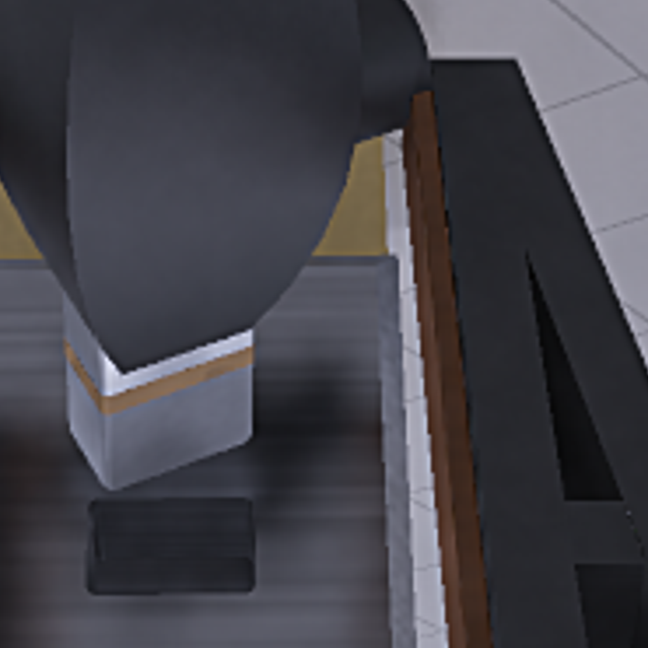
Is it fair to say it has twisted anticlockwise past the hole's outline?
Yes
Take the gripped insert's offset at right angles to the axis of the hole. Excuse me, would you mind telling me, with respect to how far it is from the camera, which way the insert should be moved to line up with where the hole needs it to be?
Nearer the camera
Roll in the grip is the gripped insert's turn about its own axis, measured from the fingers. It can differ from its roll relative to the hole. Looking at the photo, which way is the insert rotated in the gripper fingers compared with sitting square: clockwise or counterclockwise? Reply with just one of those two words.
counterclockwise
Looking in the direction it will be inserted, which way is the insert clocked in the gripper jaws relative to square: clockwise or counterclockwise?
Counterclockwise
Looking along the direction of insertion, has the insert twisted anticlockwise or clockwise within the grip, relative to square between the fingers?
anticlockwise
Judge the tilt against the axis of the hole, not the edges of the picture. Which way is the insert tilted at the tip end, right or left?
Left
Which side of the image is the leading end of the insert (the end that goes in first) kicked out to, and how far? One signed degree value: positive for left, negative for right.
3°
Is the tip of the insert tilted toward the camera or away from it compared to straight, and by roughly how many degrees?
Toward the camera, 20°
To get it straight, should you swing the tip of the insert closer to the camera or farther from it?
farther
